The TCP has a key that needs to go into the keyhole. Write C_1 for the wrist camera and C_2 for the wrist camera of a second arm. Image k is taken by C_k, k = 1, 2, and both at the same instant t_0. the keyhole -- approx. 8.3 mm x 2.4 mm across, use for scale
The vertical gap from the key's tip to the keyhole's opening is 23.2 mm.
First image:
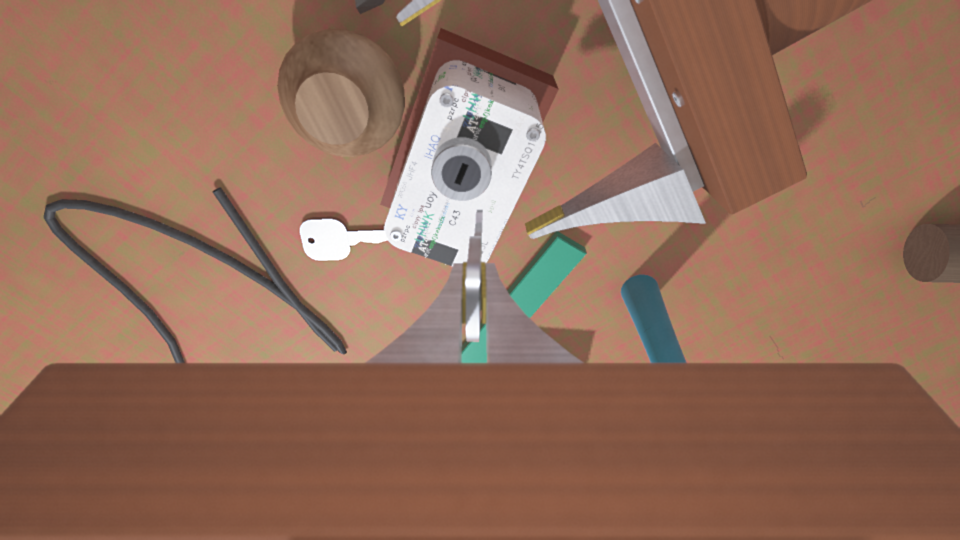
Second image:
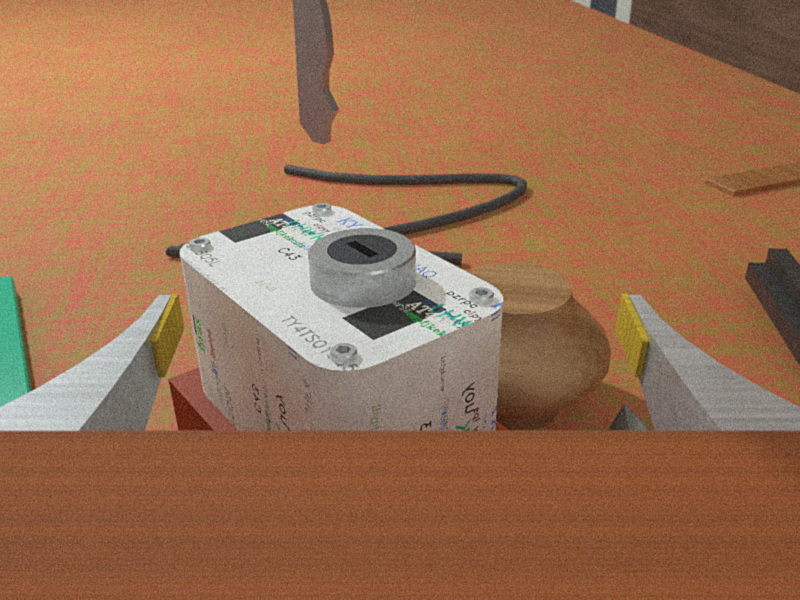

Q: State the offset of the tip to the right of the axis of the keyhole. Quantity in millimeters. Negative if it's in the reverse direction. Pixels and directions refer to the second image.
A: -6.4

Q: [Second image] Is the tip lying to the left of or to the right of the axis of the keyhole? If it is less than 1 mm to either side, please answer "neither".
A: left

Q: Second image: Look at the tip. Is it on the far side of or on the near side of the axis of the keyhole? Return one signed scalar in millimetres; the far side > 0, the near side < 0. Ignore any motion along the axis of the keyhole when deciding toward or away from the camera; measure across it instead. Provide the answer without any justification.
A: -3.6

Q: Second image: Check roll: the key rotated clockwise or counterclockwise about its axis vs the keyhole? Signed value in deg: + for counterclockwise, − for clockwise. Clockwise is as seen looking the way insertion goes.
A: 22

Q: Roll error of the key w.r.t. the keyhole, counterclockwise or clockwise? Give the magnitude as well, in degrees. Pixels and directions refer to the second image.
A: counterclockwise, 22 deg
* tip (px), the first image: (479, 212)
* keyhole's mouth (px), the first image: (461, 174)
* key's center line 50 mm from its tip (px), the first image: (473, 305)
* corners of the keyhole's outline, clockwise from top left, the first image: (462, 162), (468, 165), (460, 185), (454, 182)
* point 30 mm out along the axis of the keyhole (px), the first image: (457, 213)
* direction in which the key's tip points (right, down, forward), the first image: [0.04, -0.53, 0.84]
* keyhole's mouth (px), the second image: (362, 249)
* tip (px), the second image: (321, 141)
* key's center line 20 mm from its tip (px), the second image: (316, 24)
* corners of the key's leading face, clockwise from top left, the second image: (313, 142), (319, 139), (330, 141), (324, 144)
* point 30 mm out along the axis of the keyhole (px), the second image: (355, 97)
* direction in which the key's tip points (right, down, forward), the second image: [-0.01, 0.88, 0.47]
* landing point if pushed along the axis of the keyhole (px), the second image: (329, 258)
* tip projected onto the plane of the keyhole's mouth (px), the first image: (480, 182)

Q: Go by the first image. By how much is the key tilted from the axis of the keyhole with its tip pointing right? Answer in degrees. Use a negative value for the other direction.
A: 1

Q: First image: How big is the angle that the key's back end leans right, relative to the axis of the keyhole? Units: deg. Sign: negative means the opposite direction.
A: -1

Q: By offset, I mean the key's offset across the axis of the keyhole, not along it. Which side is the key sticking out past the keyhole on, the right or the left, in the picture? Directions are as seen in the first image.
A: right

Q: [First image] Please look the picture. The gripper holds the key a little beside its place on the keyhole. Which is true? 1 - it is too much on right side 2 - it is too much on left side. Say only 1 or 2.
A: 1
